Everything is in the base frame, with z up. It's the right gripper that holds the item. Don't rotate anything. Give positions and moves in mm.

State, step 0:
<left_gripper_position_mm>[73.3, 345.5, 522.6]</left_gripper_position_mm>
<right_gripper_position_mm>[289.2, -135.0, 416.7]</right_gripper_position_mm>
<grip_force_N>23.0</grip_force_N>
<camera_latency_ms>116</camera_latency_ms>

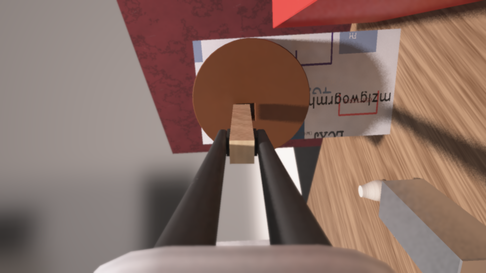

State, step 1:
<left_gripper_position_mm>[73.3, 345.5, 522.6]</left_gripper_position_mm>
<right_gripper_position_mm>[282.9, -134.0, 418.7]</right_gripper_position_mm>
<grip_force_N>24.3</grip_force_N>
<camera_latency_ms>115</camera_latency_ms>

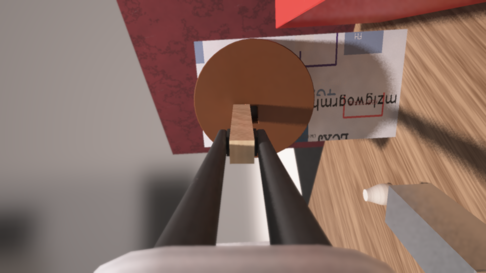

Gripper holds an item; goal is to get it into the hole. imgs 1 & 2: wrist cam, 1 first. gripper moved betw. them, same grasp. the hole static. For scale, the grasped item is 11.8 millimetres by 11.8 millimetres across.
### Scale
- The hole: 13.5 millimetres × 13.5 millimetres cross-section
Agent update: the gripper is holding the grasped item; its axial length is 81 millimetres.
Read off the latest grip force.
24.3 N
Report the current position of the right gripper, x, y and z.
[282.9, -134.0, 418.7]
